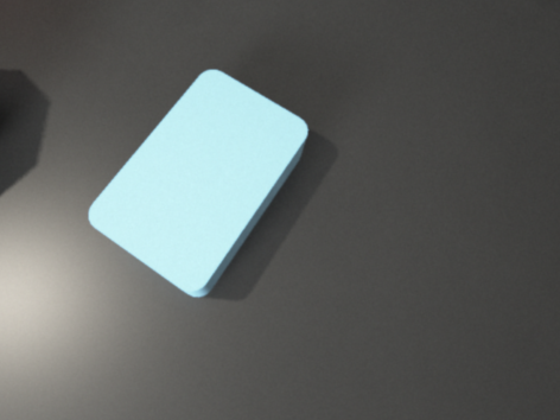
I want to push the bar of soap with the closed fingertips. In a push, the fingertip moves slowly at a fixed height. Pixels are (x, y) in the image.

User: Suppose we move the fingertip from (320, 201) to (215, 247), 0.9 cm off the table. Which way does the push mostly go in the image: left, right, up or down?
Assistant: left

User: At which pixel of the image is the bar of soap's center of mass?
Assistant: (205, 179)

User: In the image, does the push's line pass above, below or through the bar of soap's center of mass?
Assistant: Below it

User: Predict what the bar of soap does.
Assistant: It slides, and turns clockwise by about 15° (seen from above).
